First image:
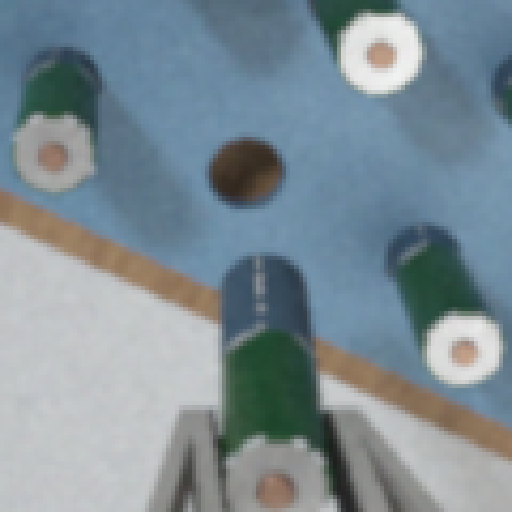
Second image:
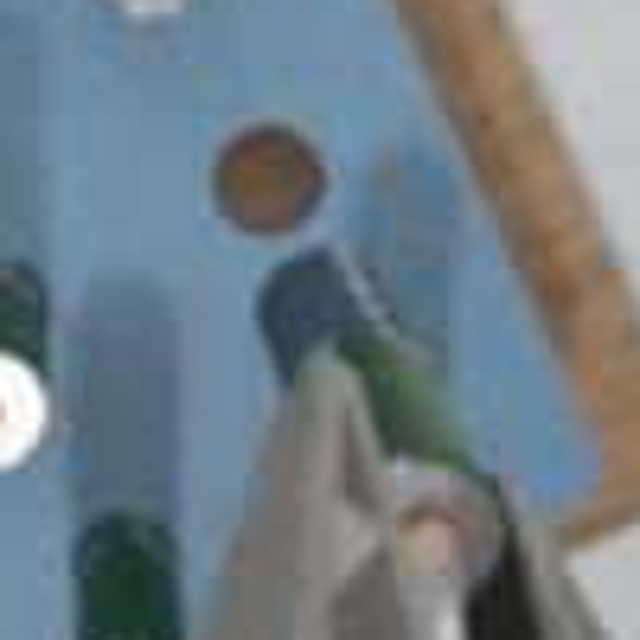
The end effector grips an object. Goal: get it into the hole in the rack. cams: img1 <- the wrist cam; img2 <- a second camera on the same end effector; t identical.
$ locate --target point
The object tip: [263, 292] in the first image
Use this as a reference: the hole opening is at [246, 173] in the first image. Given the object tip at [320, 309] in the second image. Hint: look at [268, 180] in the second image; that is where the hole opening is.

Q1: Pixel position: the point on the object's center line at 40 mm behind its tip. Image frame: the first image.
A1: [274, 465]
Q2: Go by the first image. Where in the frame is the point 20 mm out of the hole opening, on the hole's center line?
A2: [257, 226]
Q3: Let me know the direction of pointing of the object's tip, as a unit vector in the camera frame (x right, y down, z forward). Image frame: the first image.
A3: [0.05, -0.34, 0.94]
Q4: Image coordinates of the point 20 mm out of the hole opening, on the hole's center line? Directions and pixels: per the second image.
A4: [287, 234]
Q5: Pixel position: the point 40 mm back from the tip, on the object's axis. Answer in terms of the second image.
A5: [414, 510]
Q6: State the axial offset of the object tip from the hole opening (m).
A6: 0.041 m
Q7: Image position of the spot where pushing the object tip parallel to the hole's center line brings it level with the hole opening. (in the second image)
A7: [274, 186]
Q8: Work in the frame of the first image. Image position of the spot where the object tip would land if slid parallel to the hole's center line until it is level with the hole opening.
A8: [240, 173]
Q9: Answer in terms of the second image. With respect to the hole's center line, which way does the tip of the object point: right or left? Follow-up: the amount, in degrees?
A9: left, 2°
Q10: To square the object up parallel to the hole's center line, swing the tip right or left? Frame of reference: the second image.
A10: right
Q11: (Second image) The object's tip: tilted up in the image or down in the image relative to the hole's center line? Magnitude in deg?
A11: up, 2°
